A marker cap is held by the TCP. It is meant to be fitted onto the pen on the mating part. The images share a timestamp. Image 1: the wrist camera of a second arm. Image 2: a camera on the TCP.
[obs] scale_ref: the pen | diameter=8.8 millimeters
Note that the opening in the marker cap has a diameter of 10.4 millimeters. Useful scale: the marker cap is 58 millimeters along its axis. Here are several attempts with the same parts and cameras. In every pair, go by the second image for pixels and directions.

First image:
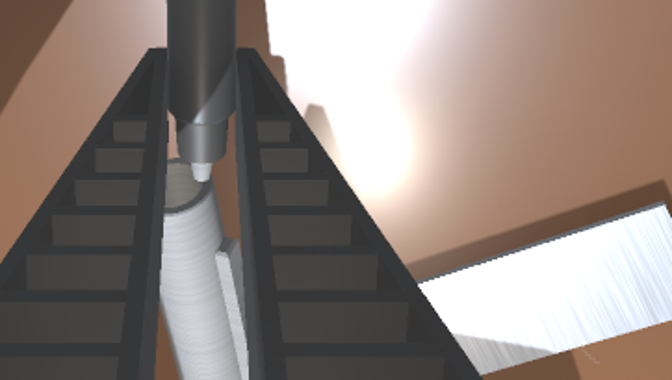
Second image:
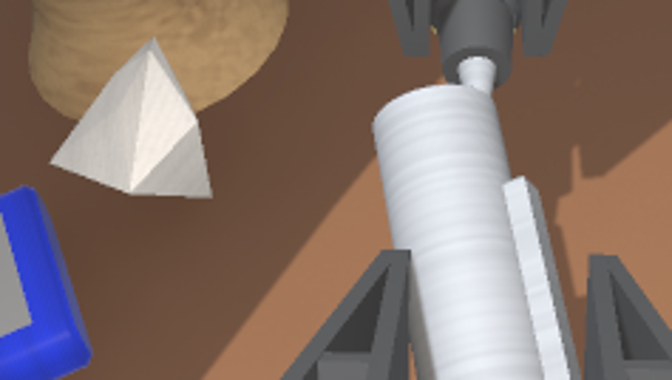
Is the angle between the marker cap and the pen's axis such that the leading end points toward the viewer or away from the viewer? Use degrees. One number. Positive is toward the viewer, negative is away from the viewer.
10
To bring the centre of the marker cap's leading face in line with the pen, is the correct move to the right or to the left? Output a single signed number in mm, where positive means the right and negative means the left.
4.9
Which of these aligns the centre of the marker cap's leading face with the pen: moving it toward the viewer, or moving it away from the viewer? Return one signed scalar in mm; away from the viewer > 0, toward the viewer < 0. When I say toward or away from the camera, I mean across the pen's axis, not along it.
0.0
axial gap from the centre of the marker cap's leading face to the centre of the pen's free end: 1.7 mm

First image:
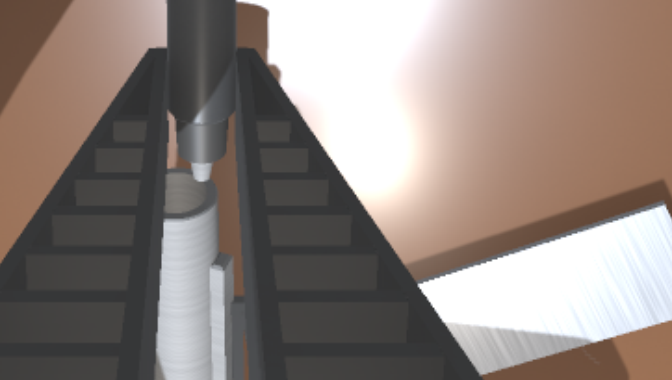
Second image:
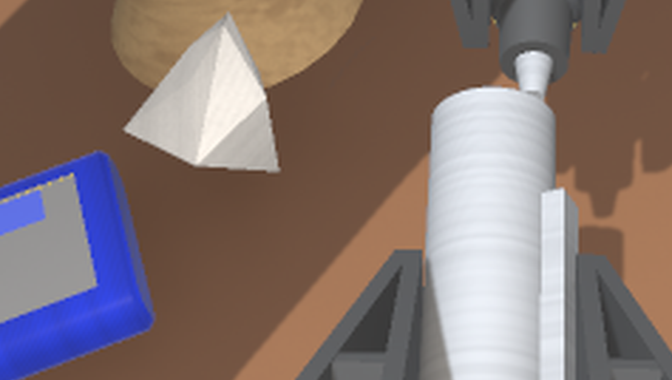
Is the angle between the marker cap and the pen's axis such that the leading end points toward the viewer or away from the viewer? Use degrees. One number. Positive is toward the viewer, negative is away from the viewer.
5
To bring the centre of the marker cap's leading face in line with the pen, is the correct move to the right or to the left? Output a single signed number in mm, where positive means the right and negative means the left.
4.2
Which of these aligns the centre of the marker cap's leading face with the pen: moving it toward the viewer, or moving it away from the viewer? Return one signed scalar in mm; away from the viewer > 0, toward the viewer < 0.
-0.4
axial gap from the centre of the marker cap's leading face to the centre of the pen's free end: 3.2 mm

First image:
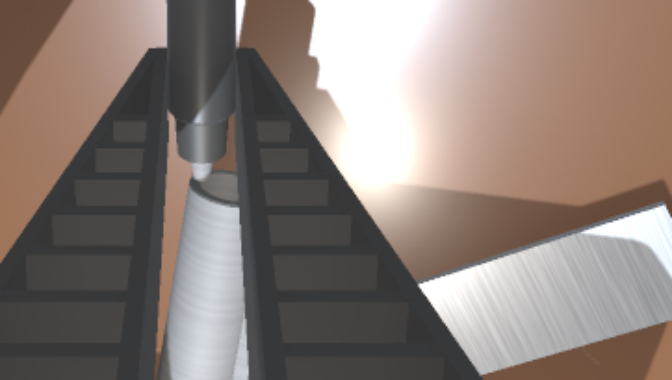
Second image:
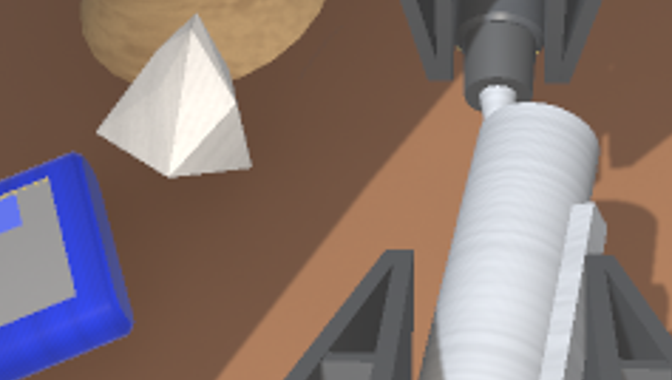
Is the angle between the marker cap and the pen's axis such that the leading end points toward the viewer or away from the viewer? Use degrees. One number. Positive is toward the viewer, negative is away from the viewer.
-9
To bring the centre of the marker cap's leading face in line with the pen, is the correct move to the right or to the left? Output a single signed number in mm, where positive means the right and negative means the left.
-4.8
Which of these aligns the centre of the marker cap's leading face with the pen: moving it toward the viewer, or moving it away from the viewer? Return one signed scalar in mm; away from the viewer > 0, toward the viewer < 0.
0.5
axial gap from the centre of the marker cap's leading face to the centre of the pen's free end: 1.6 mm

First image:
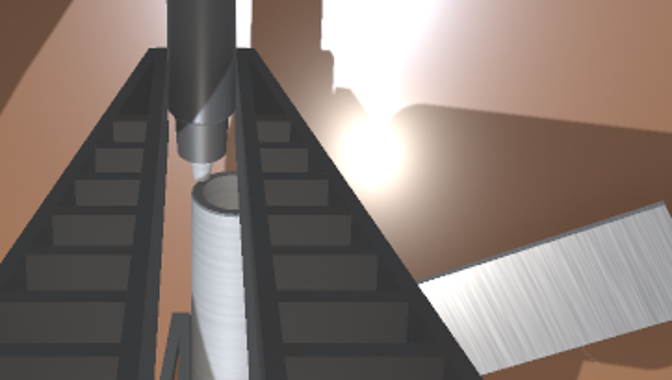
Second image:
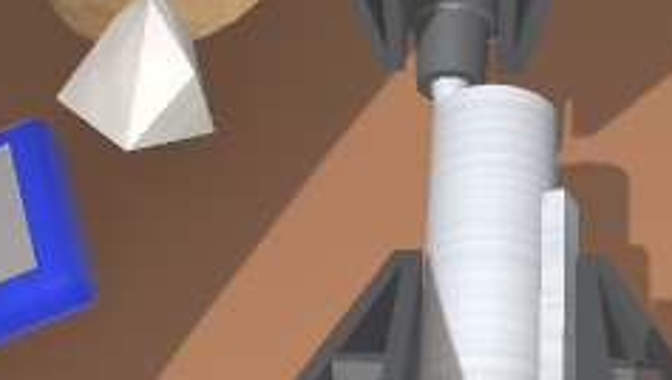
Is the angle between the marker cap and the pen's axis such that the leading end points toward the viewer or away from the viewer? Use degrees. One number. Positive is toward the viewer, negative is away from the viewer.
-2
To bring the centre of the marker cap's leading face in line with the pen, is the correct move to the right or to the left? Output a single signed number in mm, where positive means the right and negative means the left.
-5.2
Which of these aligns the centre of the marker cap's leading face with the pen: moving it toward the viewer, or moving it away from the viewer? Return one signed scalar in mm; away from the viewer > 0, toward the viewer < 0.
3.5
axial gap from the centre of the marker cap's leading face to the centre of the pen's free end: 0.6 mm

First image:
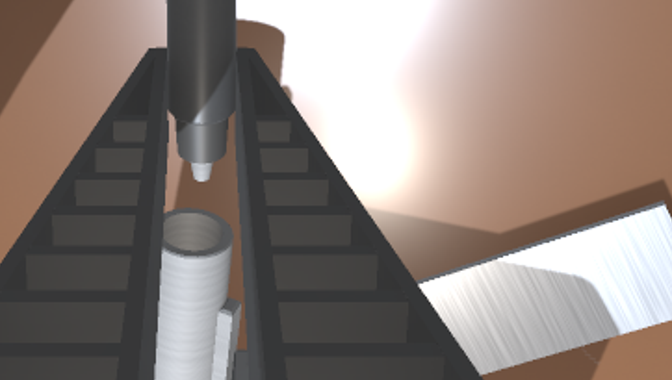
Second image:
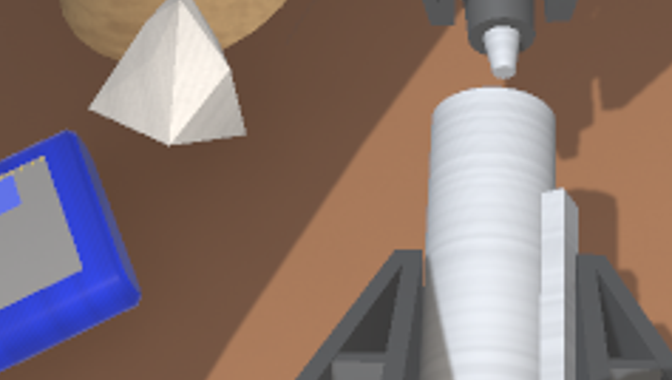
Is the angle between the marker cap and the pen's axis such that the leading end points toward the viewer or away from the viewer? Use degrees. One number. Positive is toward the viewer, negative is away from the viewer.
0
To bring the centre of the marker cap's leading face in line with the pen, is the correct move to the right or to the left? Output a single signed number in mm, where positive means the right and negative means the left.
1.5
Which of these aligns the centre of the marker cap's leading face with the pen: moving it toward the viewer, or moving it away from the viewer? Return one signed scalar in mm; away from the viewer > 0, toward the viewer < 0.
3.0
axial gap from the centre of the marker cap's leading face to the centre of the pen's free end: 8.5 mm
